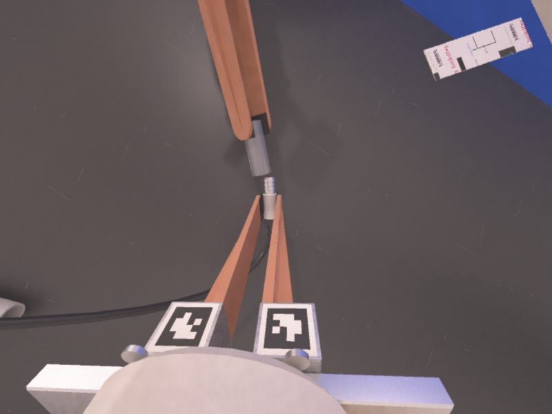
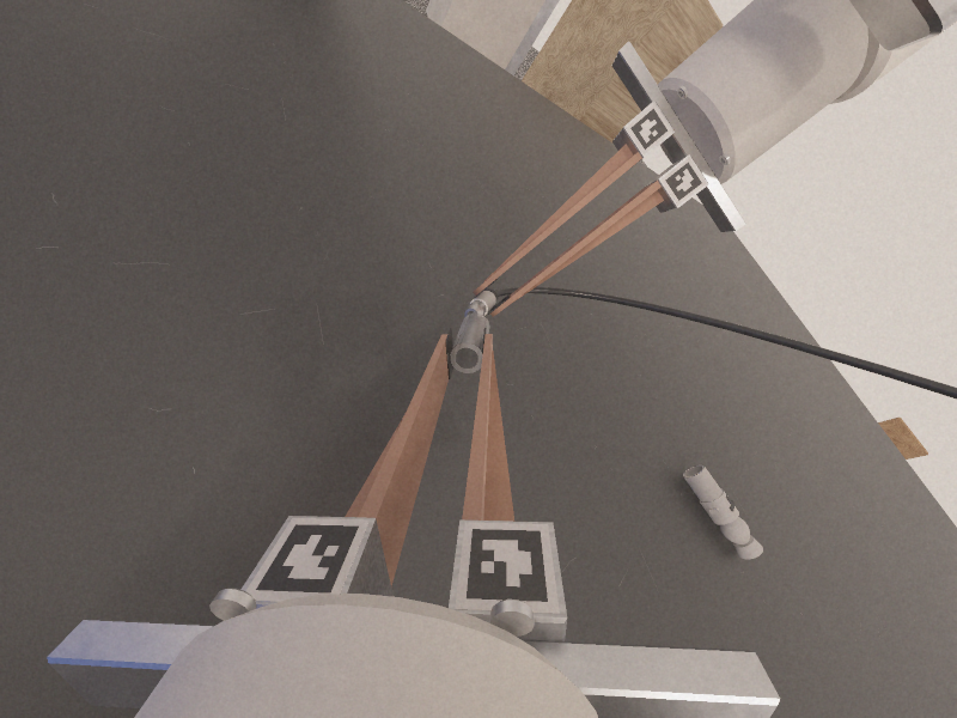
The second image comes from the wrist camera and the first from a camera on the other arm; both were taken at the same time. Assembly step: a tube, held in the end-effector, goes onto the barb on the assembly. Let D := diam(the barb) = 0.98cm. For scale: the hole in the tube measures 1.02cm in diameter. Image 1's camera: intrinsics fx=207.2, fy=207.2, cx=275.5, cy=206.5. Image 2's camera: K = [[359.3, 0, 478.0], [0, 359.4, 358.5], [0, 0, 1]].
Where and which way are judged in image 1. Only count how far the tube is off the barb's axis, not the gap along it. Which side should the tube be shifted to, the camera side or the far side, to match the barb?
The camera side, 1.5 mm.

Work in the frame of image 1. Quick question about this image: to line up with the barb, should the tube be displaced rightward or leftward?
It should be displaced rightward.

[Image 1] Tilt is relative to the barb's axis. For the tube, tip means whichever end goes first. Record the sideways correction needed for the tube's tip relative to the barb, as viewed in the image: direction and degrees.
Left, 9°

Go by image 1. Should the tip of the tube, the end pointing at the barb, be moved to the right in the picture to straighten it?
No

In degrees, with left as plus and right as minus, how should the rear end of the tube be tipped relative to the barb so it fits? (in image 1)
-9°

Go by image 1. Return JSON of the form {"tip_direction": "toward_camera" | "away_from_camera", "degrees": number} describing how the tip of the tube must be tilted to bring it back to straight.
{"tip_direction": "toward_camera", "degrees": 6}
